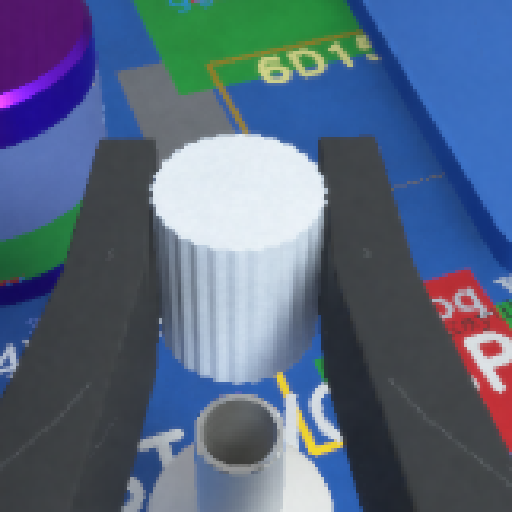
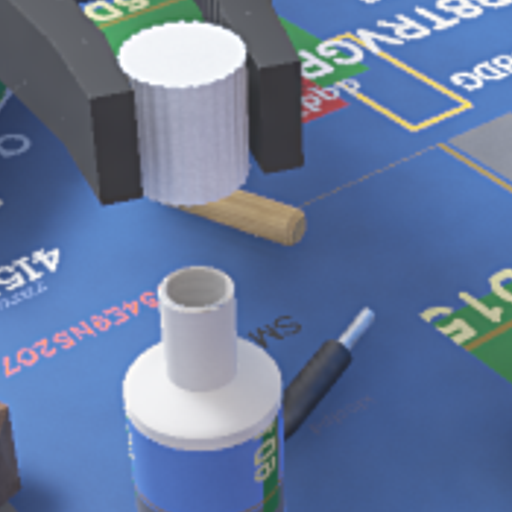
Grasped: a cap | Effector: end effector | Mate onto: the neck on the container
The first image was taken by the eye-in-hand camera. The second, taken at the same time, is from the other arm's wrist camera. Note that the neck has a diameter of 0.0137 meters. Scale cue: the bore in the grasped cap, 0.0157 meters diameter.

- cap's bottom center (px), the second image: [188, 170]
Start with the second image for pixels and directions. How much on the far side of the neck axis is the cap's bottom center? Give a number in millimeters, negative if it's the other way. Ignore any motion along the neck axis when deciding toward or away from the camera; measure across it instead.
-0.3
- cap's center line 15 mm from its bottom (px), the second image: [184, 95]
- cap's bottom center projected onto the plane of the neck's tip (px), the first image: [239, 430]
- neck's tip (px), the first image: [239, 431]
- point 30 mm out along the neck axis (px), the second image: [187, 146]
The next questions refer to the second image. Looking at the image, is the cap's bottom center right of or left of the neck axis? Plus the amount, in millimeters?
0.1 mm right
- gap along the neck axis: 25.5 mm
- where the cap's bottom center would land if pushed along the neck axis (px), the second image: [196, 289]
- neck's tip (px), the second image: [196, 288]
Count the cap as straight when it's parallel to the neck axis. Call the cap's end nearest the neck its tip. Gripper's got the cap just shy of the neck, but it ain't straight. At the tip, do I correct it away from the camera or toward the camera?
Toward
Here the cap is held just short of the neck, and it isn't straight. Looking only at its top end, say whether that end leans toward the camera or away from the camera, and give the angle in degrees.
Toward the camera, 2.1°
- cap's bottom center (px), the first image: [238, 319]
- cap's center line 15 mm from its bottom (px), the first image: [238, 237]
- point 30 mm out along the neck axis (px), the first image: [238, 299]
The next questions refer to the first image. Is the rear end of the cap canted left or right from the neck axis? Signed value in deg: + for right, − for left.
0.3
